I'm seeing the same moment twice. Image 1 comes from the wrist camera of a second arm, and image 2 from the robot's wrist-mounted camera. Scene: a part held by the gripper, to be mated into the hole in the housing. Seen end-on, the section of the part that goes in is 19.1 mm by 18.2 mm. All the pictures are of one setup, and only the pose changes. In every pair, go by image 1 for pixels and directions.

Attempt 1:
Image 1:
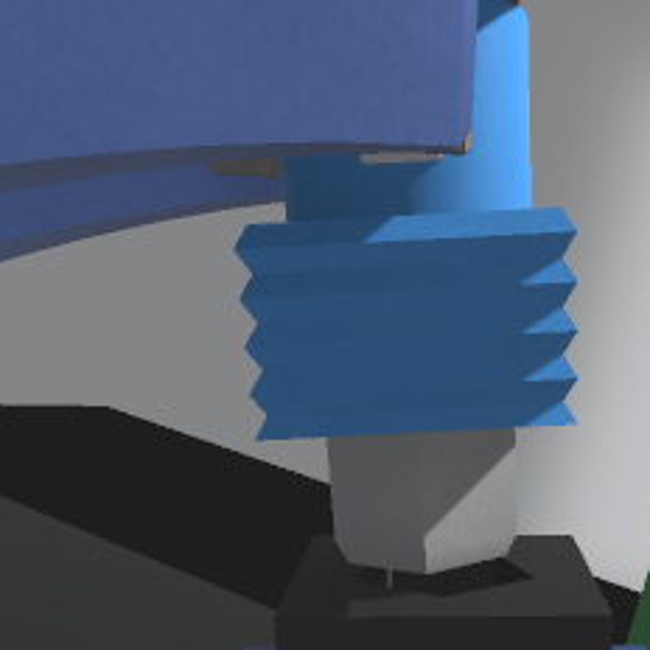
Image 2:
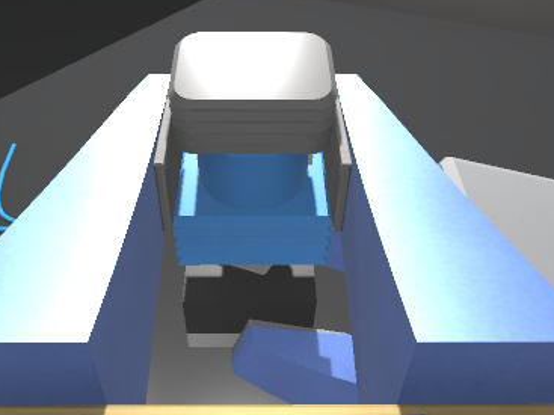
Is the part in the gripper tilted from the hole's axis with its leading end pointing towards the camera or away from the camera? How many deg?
0 deg
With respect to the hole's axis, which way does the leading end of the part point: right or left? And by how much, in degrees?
2 deg right
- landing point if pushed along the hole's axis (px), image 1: (428, 572)

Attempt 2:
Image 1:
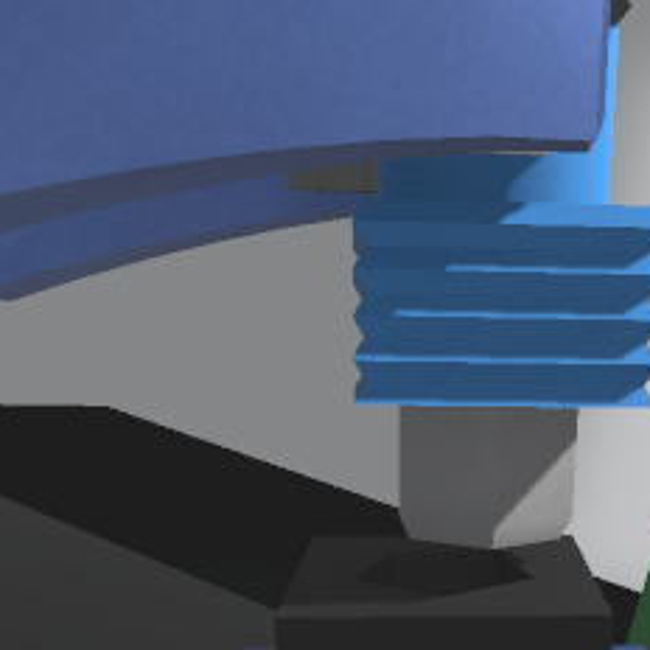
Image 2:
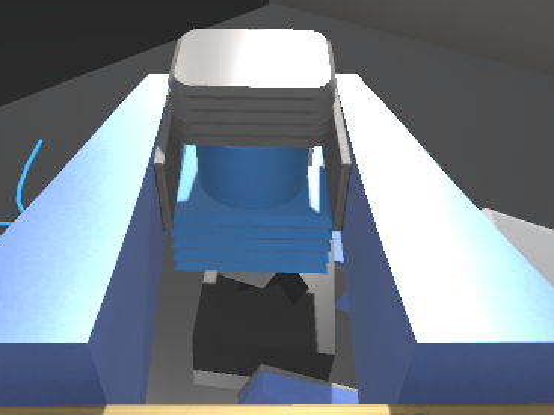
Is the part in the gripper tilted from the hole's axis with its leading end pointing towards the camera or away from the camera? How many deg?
3 deg towards
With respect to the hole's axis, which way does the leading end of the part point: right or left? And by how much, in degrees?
1 deg left
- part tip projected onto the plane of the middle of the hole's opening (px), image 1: (482, 559)

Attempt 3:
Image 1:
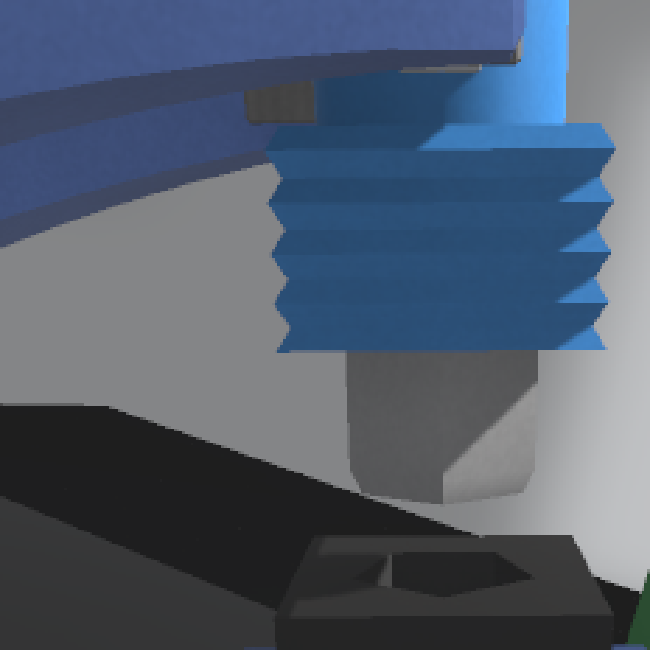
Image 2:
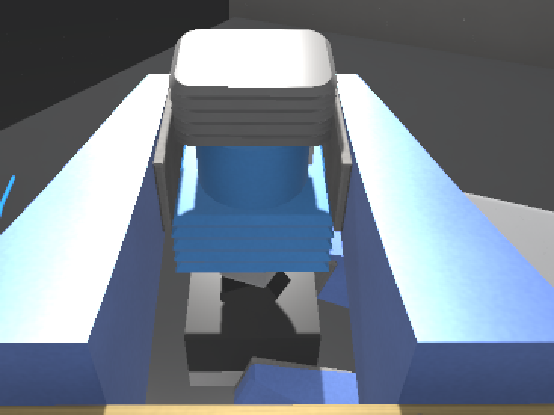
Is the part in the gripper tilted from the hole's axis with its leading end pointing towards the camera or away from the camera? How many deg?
0 deg
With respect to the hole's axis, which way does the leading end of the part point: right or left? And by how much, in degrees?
0 deg
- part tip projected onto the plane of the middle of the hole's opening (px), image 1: (443, 570)

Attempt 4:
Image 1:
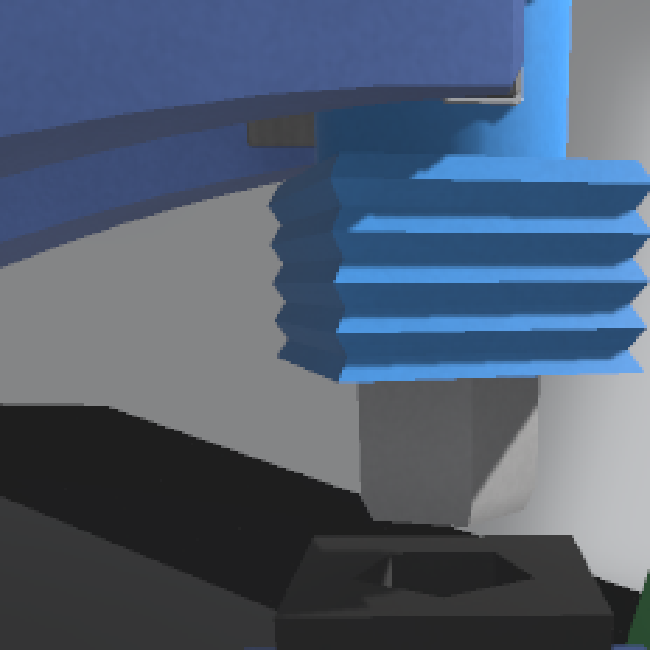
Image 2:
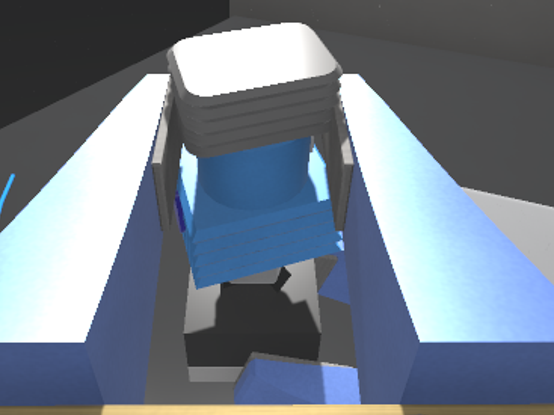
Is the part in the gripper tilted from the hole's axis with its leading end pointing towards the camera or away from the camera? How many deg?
0 deg
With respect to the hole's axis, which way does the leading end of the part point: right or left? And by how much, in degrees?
0 deg
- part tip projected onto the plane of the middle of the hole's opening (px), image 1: (442, 570)

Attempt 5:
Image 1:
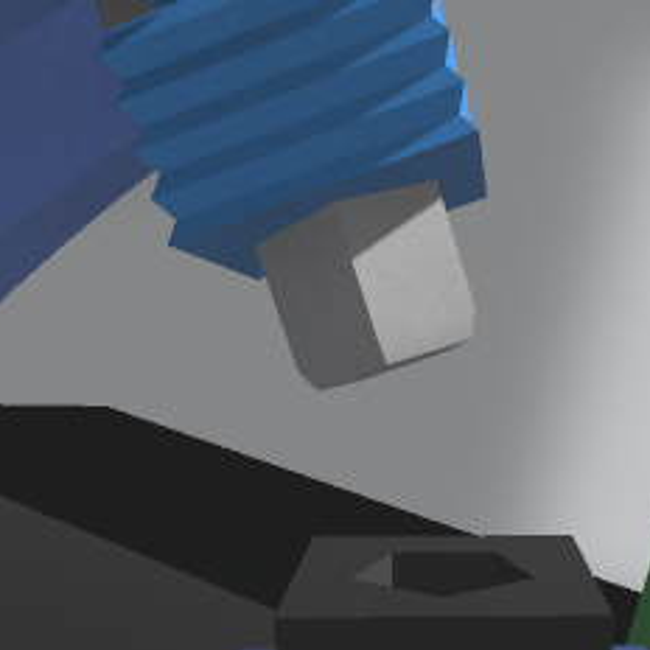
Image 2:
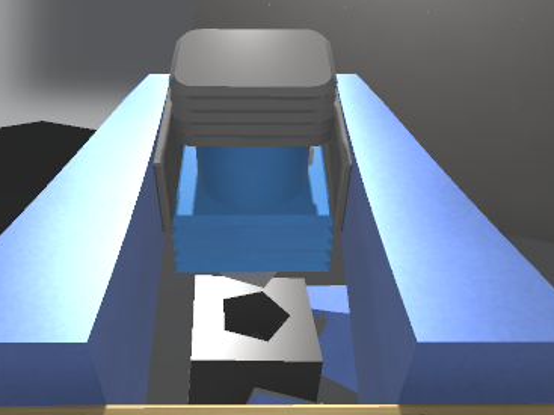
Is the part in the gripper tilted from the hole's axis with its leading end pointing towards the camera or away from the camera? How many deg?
6 deg towards
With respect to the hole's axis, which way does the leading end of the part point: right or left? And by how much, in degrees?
17 deg right
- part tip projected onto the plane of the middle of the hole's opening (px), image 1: (401, 565)
